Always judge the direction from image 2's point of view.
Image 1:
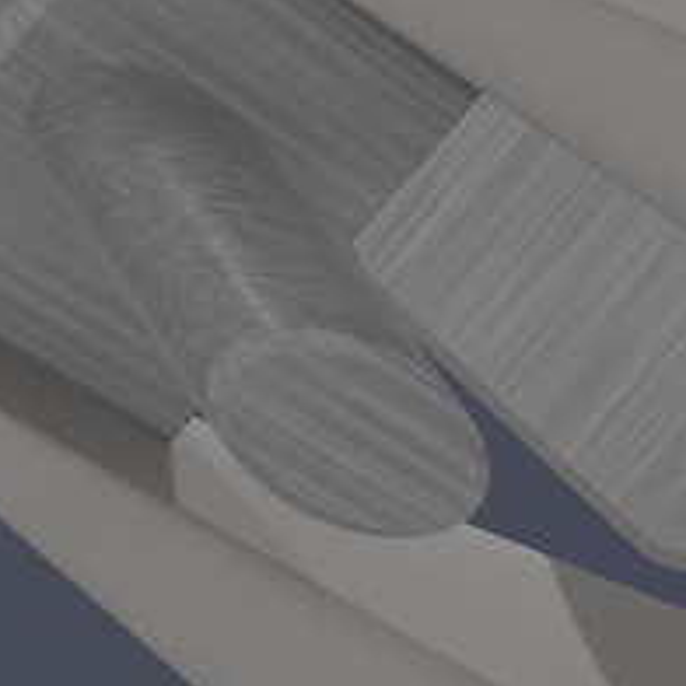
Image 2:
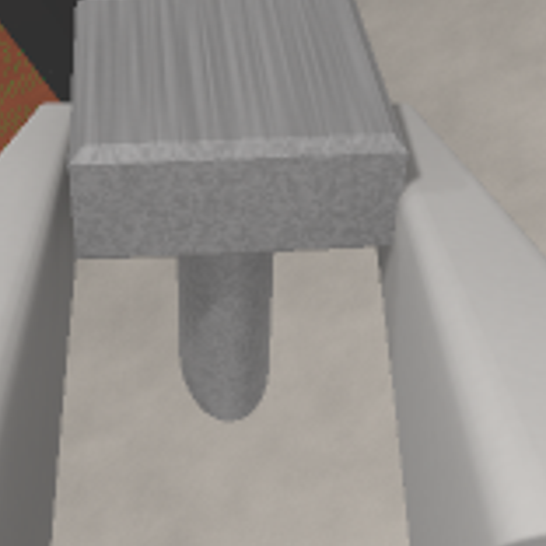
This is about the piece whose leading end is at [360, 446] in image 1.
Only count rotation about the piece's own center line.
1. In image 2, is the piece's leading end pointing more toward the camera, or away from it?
away
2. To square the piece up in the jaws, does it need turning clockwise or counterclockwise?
clockwise
